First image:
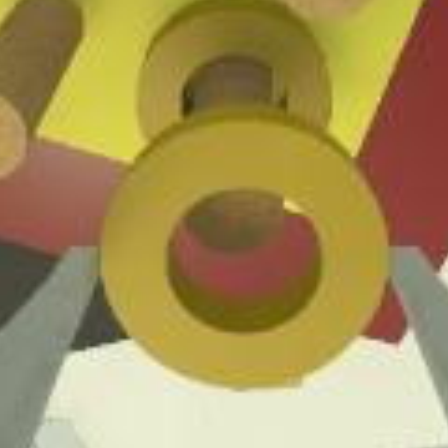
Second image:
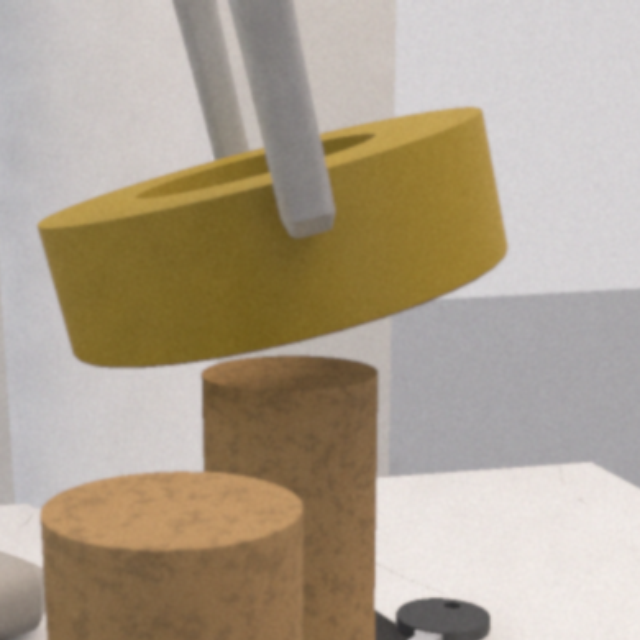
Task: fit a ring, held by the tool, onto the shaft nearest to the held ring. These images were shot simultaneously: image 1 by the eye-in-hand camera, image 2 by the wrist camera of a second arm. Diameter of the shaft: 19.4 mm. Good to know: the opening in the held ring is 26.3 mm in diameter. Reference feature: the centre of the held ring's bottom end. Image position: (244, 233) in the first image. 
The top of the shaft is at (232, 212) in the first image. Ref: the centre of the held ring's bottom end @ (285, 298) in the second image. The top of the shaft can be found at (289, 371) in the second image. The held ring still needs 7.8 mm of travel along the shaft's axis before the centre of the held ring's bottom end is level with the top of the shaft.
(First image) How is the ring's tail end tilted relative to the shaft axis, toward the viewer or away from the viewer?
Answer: toward

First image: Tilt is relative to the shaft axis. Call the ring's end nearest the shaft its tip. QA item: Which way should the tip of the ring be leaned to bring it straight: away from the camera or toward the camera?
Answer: The tip should be leaned 12.9° toward the camera.
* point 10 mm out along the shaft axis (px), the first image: (232, 240)
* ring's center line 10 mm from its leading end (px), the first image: (244, 253)
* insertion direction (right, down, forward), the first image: [-0.01, -0.40, 0.92]
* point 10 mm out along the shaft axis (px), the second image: (288, 281)
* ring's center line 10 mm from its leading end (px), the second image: (264, 209)
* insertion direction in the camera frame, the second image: [0.03, 0.97, 0.25]
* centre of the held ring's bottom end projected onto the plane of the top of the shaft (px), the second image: (285, 368)
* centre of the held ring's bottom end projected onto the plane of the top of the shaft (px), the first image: (244, 211)
